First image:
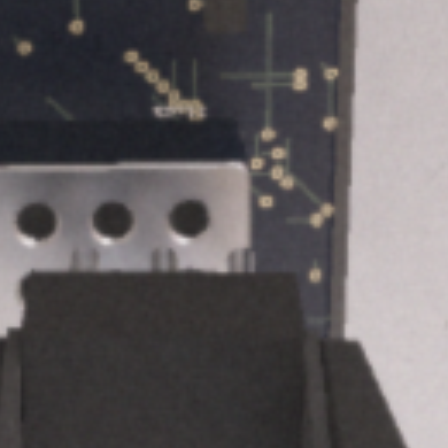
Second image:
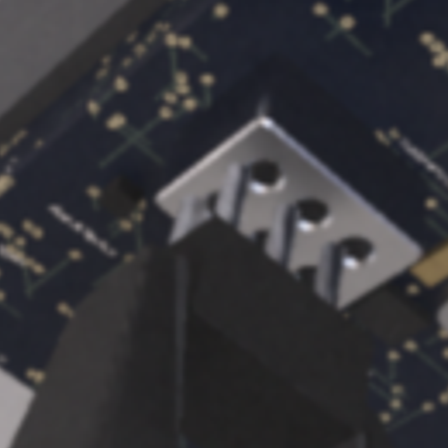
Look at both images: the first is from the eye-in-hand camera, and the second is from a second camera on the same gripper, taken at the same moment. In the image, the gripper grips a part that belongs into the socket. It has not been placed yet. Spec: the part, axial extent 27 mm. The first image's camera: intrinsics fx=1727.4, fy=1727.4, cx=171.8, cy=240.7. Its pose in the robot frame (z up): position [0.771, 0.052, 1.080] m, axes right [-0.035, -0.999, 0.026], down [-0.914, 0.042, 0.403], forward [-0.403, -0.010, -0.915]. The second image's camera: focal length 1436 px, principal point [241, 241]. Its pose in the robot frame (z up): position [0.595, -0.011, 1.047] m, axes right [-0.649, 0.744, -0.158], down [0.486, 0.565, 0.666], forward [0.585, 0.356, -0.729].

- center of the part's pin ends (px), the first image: [163, 296]
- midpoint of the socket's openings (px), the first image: [113, 257]
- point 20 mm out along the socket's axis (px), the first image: [112, 343]
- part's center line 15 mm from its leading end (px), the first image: [162, 359]
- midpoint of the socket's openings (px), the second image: [288, 229]
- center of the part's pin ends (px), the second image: [264, 227]
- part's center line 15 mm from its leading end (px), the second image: [243, 319]
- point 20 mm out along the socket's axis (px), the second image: [265, 343]
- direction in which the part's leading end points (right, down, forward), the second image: [0.16, -0.70, 0.70]
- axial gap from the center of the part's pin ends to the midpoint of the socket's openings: 5.6 mm
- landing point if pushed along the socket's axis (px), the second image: [270, 197]
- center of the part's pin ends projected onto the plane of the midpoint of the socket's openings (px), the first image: [162, 273]
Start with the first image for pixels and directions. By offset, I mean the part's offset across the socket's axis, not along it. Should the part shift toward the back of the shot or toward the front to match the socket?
Toward the front
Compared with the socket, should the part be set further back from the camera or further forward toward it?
Further forward
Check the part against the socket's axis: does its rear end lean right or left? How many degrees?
1.4° left
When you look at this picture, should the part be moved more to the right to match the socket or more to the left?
left
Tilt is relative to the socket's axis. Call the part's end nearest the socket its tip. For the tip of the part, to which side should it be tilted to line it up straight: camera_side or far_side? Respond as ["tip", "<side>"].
["tip", "camera_side"]
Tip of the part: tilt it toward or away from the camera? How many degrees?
Toward, 2.0°
